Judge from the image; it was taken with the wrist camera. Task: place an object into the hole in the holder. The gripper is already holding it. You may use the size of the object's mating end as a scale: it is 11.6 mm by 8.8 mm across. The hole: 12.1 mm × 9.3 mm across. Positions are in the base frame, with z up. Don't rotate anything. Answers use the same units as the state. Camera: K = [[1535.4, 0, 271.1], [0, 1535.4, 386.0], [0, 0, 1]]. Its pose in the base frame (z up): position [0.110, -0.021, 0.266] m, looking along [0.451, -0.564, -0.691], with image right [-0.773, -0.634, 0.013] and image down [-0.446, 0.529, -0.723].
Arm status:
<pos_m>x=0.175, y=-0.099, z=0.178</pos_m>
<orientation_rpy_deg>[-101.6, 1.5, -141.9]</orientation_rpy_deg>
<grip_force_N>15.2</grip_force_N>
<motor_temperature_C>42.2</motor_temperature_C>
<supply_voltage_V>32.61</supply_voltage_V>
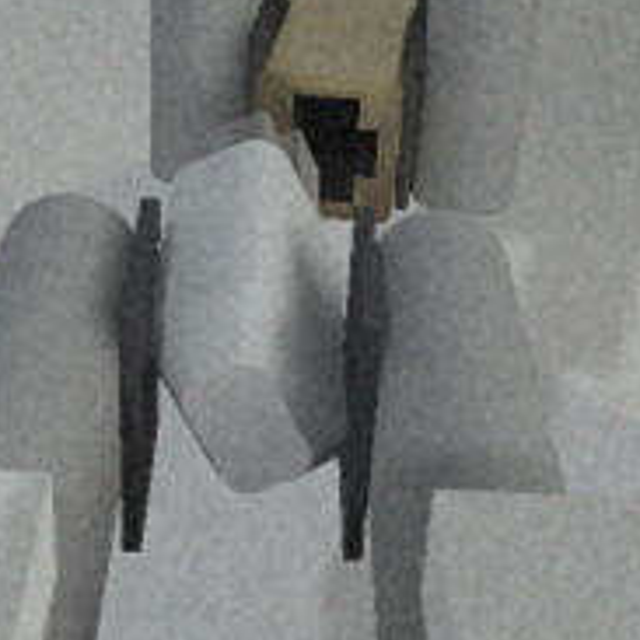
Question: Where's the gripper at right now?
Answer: x=0.175, y=-0.099, z=0.178

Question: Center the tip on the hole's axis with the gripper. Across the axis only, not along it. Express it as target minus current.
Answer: x=-0.005, y=-0.003, z=0.000
